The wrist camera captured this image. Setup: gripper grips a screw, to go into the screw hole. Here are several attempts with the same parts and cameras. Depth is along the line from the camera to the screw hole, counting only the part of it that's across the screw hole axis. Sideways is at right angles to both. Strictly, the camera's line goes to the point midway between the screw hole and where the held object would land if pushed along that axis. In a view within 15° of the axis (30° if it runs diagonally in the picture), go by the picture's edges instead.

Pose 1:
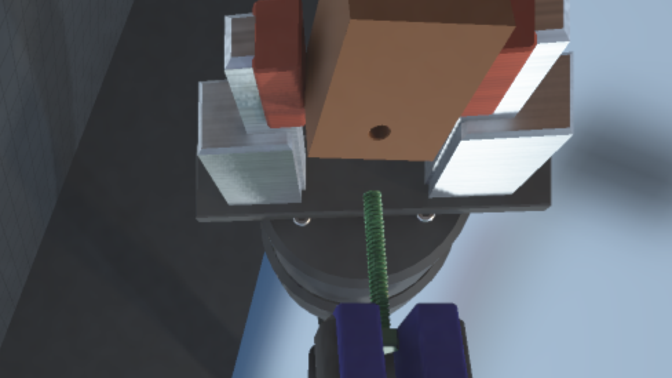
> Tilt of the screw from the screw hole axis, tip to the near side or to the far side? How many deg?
5° to the near side
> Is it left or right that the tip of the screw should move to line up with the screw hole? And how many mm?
2 mm right

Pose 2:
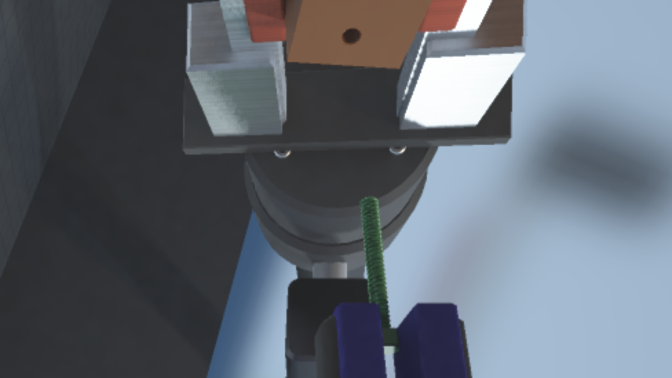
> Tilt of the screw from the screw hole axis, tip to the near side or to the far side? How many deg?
0°
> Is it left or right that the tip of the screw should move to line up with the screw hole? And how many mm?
0 mm

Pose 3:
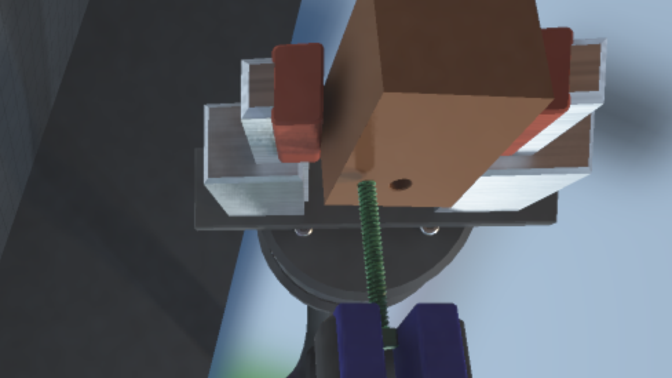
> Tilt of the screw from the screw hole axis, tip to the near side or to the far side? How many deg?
10° to the near side
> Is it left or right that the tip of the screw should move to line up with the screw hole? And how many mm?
5 mm right

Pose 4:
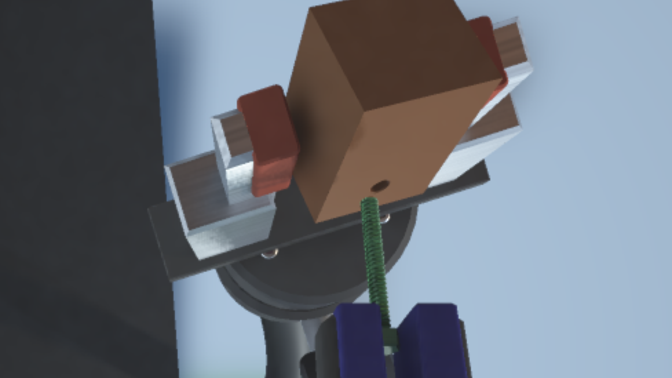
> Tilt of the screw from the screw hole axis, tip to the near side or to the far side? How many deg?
10° to the far side
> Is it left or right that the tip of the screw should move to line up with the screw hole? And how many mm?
3 mm right

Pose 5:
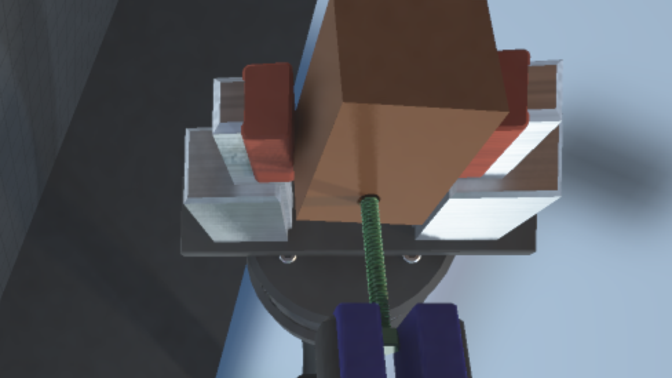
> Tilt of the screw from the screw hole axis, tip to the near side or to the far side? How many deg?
0°
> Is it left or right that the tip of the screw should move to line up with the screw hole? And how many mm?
0 mm

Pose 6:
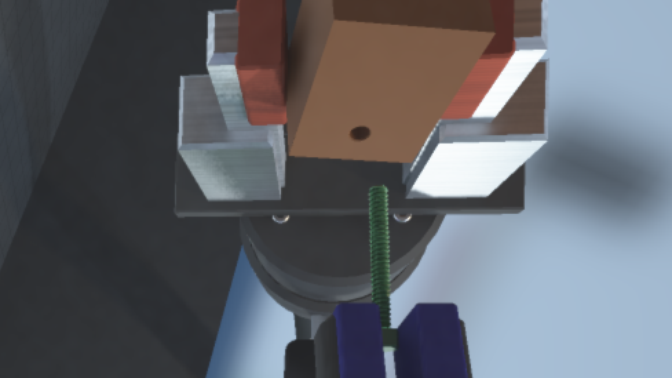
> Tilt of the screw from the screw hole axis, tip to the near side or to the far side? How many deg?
8° to the near side
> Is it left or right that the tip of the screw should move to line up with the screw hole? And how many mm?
2 mm left

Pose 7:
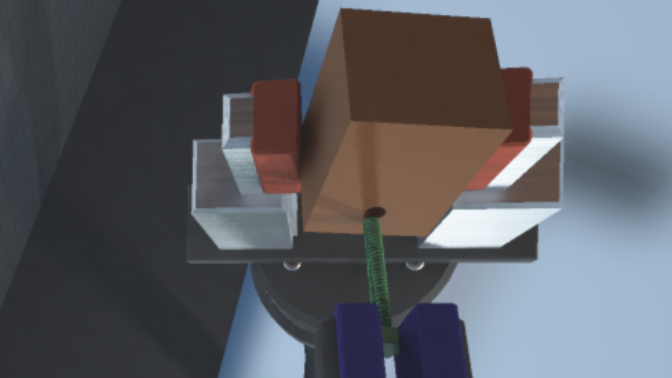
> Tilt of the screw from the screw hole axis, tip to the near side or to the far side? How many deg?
13° to the far side
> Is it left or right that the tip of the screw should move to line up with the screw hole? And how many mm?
1 mm right
